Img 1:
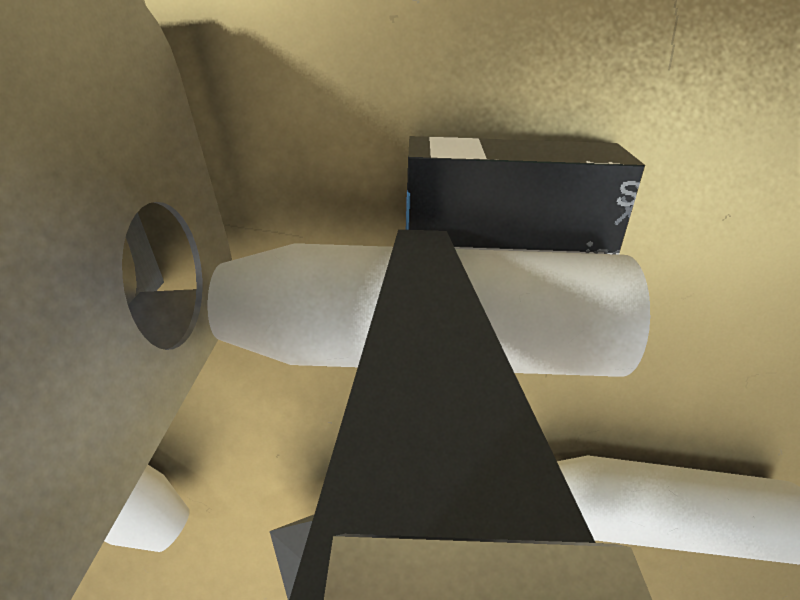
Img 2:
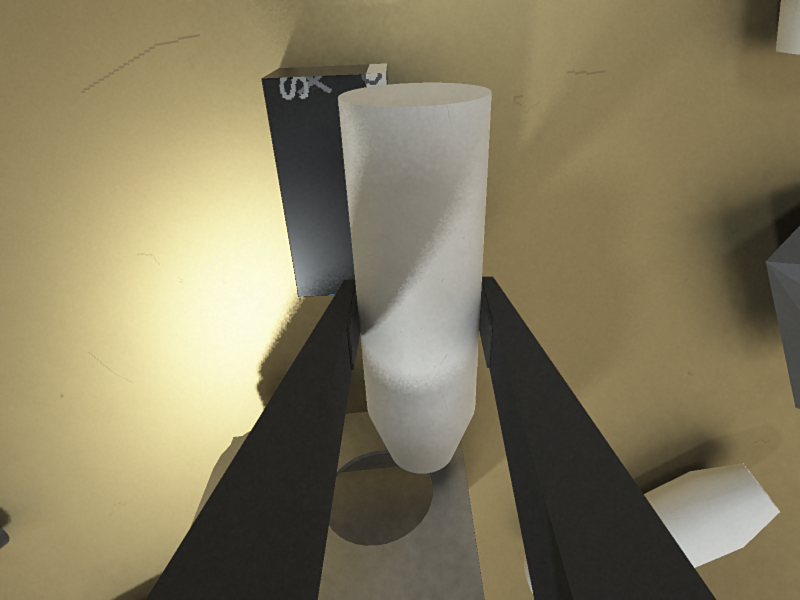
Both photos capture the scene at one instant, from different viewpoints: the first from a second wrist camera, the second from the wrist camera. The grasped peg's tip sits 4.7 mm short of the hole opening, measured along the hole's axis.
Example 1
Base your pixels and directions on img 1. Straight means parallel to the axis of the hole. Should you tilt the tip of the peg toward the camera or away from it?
away
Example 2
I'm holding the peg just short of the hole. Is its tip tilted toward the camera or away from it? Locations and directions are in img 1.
Toward the camera.
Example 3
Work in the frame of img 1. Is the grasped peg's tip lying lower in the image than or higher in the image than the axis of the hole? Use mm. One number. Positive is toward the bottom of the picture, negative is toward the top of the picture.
6.6
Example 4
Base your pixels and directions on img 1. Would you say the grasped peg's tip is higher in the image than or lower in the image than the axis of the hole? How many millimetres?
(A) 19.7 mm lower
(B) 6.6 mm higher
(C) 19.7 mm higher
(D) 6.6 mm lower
D
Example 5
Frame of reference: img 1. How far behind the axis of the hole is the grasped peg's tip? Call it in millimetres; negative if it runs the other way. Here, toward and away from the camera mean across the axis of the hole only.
16.9
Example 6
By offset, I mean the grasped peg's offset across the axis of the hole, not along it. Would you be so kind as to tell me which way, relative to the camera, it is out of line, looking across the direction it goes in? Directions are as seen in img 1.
Away from the camera
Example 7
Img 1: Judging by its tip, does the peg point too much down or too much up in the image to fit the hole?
up
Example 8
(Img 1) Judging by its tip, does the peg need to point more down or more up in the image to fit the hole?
down
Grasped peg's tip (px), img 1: [222, 301]
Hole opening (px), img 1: [168, 276]
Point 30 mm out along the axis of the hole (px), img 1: [300, 269]
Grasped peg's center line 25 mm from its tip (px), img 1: [320, 304]
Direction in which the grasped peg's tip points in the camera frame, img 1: [-1.00, -0.03, 0.00]
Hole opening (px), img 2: [377, 493]
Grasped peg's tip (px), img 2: [421, 447]
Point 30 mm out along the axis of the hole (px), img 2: [359, 419]
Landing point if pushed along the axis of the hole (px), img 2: [423, 458]
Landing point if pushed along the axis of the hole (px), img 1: [204, 302]
